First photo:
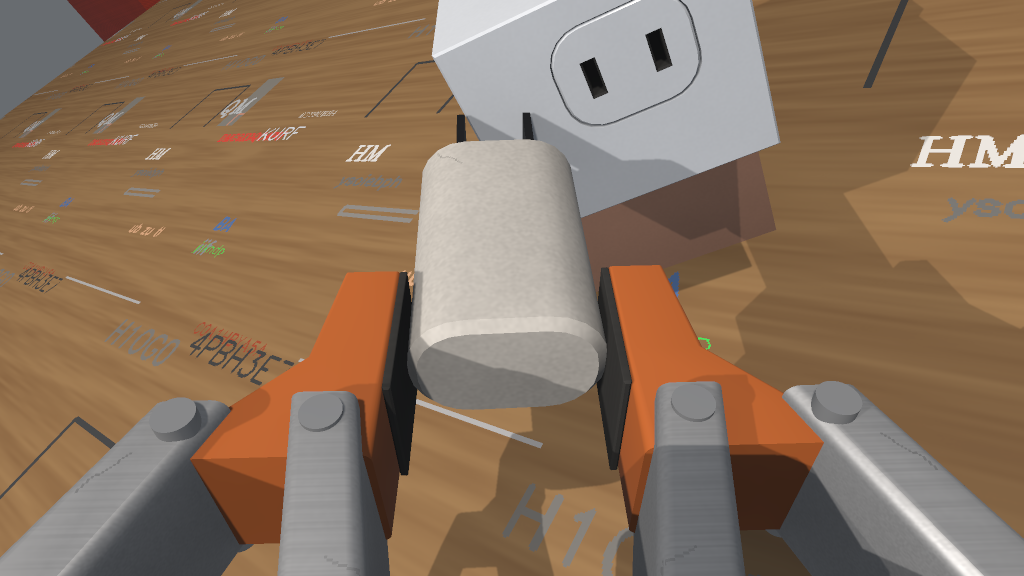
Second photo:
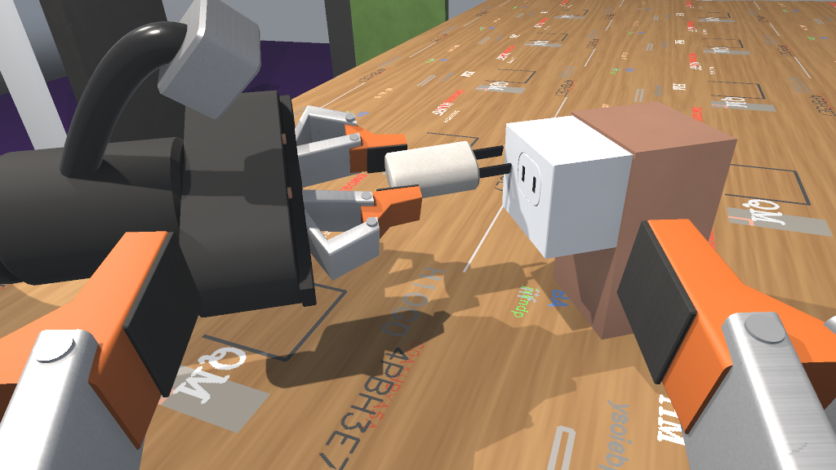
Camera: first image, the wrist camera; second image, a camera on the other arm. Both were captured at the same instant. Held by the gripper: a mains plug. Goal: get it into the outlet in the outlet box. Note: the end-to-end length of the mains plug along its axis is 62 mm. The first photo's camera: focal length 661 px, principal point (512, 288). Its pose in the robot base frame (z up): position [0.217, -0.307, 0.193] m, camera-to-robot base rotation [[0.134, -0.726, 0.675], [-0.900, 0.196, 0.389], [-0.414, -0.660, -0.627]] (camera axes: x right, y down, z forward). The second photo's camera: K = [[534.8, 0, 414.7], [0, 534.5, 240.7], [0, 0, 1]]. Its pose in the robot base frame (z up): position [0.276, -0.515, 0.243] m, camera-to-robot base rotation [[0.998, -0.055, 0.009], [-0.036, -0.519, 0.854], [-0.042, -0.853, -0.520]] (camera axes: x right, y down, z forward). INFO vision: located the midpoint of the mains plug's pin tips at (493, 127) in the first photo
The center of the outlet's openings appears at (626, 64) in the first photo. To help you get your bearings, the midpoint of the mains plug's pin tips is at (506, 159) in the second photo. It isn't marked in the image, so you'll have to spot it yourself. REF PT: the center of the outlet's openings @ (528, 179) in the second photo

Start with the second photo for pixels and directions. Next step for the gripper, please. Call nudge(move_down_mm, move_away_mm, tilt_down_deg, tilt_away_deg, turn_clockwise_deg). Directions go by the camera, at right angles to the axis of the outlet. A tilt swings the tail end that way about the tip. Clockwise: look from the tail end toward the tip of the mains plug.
nudge(11.2, -25.4, -2, -1, -24)
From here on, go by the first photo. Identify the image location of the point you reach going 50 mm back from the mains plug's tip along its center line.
(504, 308)
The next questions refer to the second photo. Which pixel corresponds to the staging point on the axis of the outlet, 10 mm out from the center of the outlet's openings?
(508, 182)
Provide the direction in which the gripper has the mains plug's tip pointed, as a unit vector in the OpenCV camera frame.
[0.97, -0.18, 0.15]
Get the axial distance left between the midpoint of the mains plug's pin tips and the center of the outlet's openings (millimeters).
0 mm
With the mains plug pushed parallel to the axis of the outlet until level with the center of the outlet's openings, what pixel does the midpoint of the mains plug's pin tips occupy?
(507, 159)
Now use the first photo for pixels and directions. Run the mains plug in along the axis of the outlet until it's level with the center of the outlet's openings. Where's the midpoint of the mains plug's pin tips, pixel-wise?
(493, 126)
